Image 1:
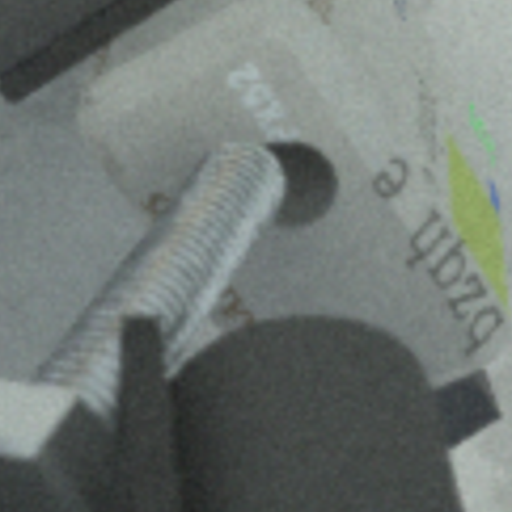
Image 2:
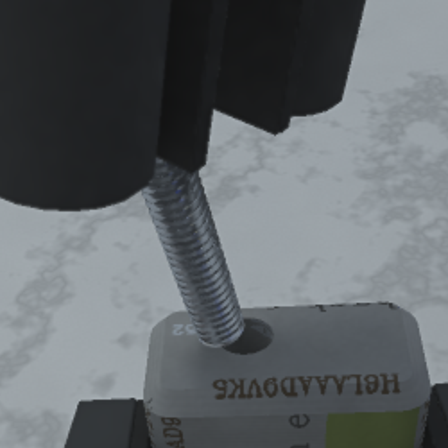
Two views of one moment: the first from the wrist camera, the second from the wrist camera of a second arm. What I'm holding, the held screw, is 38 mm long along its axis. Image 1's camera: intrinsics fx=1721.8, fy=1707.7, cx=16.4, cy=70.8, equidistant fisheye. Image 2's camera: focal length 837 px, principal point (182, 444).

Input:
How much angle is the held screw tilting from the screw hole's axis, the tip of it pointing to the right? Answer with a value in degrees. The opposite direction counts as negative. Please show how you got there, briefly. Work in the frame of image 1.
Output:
Tip at (244, 179)
30 mm back along its center line: (63, 427)
If it were straight, that would be at (195, 462)
The difference has a component of 135.7 px to the left
At about 19.57 px/mm, that's 135.7 / 19.57 = 6.9 mm
Its tail end leans asin(6.9 / 30) = 13° that way, so its tip points to the right
=> 13

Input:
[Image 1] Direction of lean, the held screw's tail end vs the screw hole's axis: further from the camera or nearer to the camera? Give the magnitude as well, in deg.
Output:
1 deg nearer

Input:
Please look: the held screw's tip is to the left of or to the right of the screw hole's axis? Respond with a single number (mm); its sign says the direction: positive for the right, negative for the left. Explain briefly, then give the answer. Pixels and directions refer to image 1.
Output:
Tip at (244, 179), screw hole at (287, 184)
Gap along the axis ≈ 2.4 mm
Pushed straight in, it lands at (246, 162)
Its miss has a component of 43.6 px to the left
Scale that way ≈ 14.92 px/mm
Offset = 43.6 / 14.92 = 2.9 mm
=> -2.9

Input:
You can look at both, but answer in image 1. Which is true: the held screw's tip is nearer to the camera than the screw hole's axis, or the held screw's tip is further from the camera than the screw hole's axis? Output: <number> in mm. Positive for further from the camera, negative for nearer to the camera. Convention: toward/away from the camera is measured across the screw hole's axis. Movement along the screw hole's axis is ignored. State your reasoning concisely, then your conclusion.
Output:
Image 1: tip at (244, 179), screw hole at (287, 184)
Image 2: tip at (220, 329), screw hole at (245, 335)
Let g be the gap along the axis, d the offset away from image 1's camera, and s the offset to the right in image 1
s ≈ -2.9 mm
In image 1 it looks 0.0 mm out along the axis: 0.49 g + 0.87 d + 0.02 s = 0.0
In image 2 it looks 0.9 mm out along the axis: 0.76 g - 0.42 d + 0.49 s = 0.9
Solving: g = 2.4 mm, d = -1.3 mm
=> -1.3
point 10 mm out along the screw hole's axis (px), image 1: (278, 262)
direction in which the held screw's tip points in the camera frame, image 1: [0.42, -0.38, 0.83]
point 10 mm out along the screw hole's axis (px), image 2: (241, 267)
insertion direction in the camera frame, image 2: [0.10, 0.67, 0.73]
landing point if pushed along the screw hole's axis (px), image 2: (222, 344)

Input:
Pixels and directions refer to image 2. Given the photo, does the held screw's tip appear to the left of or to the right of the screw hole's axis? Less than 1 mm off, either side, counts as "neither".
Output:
left
